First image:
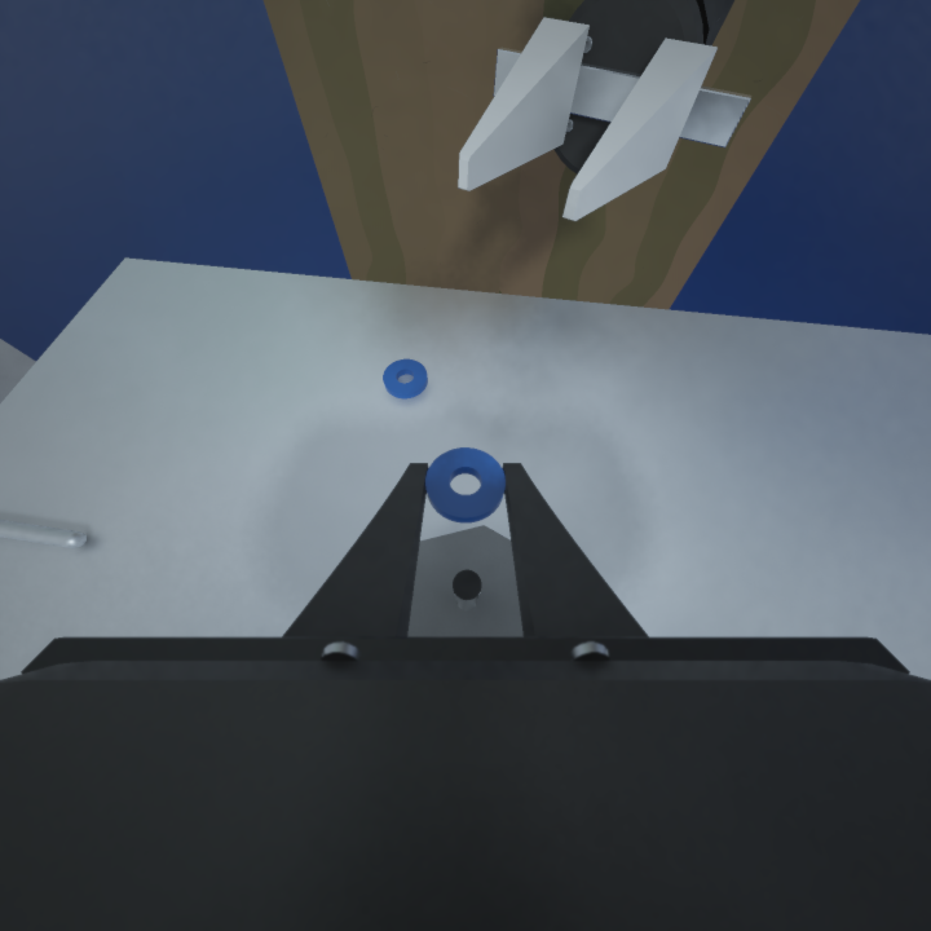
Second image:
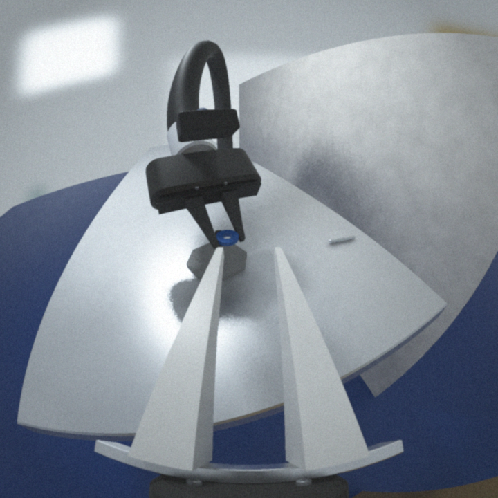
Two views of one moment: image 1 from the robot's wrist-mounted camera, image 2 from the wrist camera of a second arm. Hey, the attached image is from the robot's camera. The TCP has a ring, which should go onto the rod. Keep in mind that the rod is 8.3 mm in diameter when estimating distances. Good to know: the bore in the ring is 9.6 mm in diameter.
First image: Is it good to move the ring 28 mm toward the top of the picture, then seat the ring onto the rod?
Not yet. That move goes the wrong way. Tilt the ring's top 5.6° toward the bottom of the picture, pivoting on its lower end. Shift the ring 28 mm toward the bottom of the picture. Then guide it straight on.
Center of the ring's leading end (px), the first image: (465, 487)
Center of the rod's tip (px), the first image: (467, 584)
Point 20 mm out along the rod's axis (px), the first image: (467, 573)
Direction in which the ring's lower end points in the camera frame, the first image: [-0.01, 0.52, 0.85]
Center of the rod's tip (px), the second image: (218, 231)
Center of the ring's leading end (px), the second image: (227, 239)
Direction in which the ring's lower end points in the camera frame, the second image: [-0.04, 0.77, 0.63]
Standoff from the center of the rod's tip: 5 mm
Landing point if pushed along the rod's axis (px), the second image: (227, 243)
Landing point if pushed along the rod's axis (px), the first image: (465, 493)
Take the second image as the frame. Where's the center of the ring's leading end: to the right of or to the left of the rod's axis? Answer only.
Right
